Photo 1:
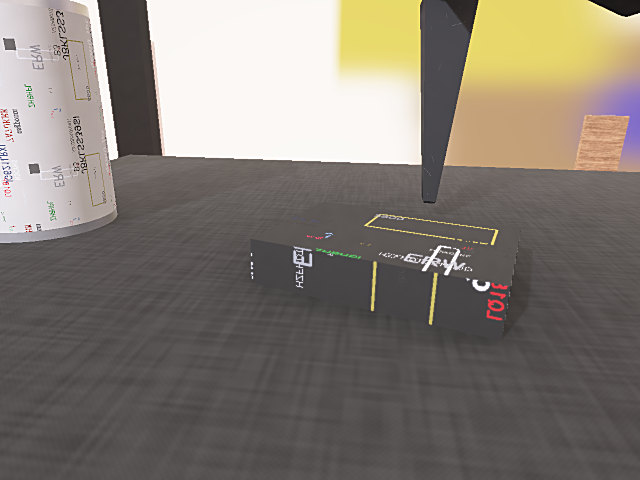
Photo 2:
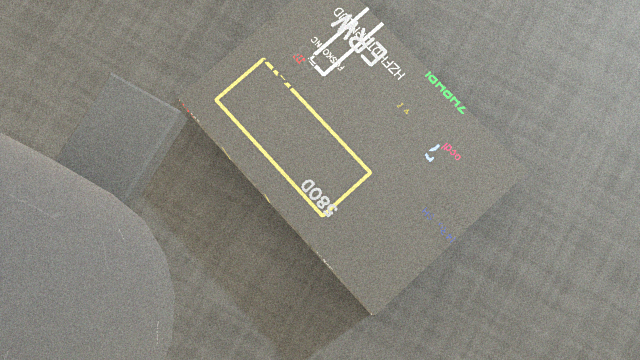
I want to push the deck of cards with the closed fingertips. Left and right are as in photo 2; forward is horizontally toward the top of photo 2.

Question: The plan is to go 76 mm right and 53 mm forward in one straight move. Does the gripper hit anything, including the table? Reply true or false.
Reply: true
